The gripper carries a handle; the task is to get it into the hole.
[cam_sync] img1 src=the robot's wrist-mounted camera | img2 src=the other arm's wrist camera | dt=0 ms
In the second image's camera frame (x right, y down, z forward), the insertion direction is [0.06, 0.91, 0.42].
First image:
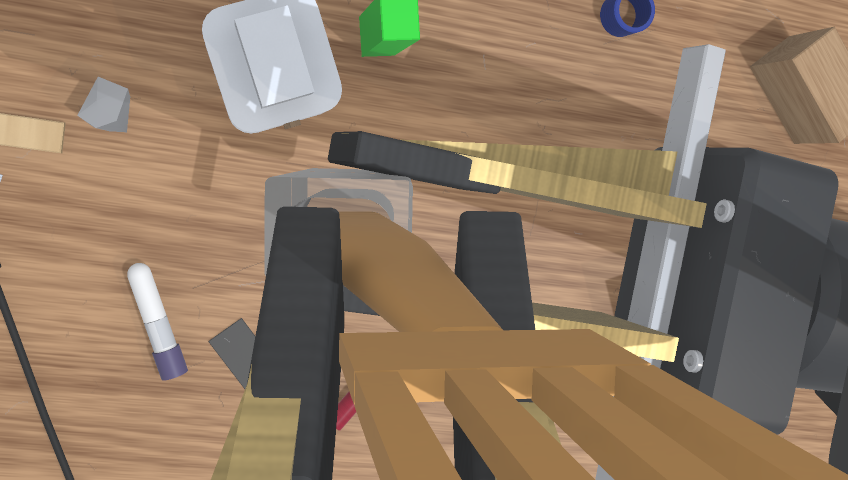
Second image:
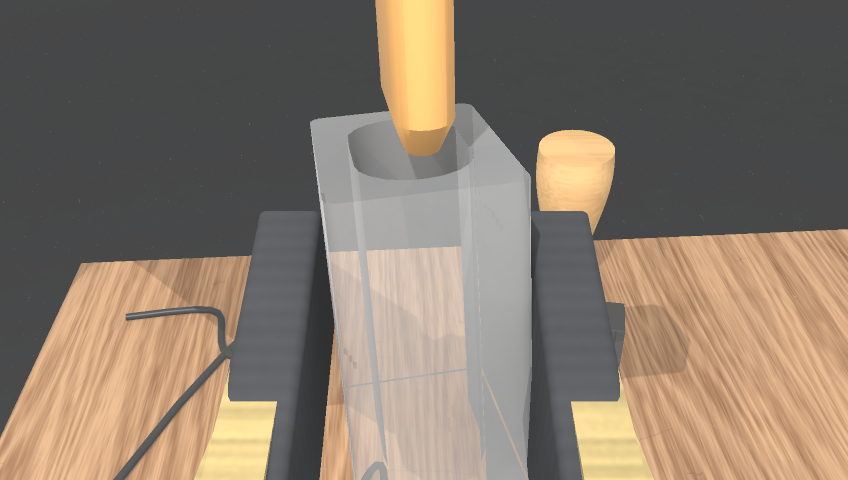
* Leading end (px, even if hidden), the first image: x=346, y=226
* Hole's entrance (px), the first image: x=338, y=230
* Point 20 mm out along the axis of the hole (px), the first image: x=328, y=242
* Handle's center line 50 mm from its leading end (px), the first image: x=386, y=265
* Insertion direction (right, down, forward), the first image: [-0.03, -0.11, 0.99]
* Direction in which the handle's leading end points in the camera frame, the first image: [-0.19, -0.11, 0.98]
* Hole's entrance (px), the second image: x=407, y=145
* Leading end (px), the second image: x=418, y=136
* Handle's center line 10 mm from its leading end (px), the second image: x=414, y=38
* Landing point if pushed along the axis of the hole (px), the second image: x=419, y=149
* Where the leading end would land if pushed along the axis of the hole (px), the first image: x=347, y=225
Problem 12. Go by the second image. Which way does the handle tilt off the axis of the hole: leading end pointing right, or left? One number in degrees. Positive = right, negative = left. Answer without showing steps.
-1.2
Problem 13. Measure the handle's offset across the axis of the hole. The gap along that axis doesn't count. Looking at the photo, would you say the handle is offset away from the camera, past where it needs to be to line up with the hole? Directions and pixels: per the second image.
No
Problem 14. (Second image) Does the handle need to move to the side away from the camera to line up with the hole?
Yes
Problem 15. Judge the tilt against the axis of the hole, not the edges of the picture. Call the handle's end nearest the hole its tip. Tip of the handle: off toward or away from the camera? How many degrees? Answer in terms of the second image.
Away, 9.1°
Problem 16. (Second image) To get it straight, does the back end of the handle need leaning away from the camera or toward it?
Away from the camera
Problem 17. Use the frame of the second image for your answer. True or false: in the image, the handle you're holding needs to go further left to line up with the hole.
True
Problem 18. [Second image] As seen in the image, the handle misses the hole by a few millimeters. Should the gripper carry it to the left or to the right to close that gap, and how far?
To the left, 1.1 mm
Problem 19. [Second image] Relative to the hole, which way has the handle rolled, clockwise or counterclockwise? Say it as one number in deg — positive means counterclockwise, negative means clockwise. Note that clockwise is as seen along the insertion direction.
0.0
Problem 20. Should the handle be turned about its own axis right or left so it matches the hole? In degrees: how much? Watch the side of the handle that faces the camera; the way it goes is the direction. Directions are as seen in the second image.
0.0 degrees
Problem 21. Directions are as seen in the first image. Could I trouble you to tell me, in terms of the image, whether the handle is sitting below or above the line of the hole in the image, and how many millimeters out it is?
Above, 0.9 mm
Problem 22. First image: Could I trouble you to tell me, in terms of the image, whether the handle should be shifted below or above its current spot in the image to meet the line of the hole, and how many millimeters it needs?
Below, 0.9 mm
